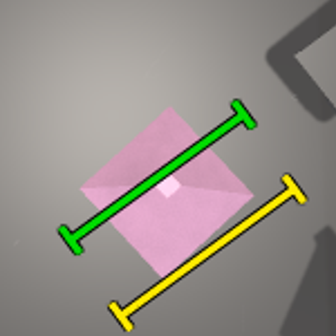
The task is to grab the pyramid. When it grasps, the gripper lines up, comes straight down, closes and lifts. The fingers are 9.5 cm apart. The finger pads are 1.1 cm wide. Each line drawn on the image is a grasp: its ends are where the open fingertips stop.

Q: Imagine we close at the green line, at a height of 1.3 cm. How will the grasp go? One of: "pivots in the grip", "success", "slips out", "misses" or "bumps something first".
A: slips out
